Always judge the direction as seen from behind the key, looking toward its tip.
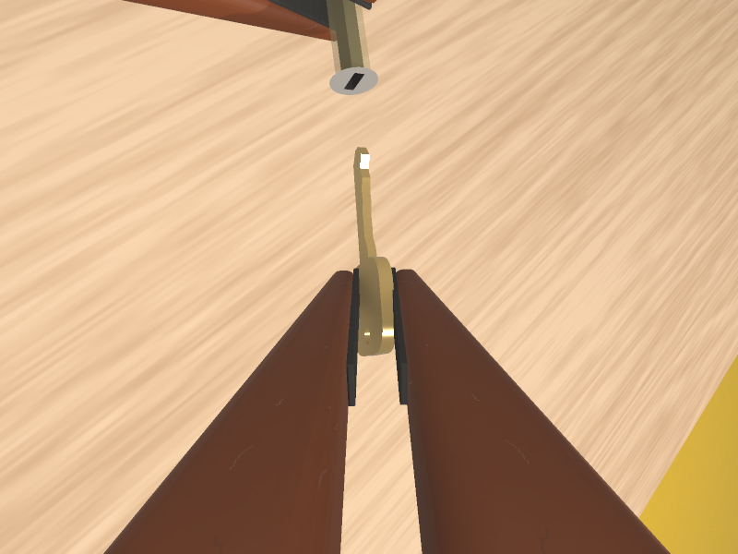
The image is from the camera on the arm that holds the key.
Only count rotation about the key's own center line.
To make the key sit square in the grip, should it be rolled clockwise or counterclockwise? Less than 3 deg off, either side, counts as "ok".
counterclockwise
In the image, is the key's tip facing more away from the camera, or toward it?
away
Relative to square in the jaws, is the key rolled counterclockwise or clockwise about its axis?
clockwise
